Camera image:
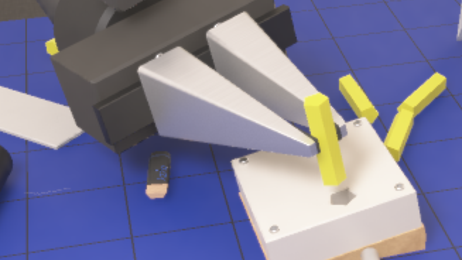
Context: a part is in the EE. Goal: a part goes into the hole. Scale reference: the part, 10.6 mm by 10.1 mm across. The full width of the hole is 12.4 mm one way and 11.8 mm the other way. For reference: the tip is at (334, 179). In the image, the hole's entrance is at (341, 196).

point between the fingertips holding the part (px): (328, 140)
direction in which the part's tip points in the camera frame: [0.18, 0.80, 0.58]
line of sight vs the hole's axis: 55 deg
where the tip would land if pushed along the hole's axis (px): (338, 198)
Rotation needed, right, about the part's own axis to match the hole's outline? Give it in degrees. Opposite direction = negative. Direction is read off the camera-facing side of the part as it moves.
0
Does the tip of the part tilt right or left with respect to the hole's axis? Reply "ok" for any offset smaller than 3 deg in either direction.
ok
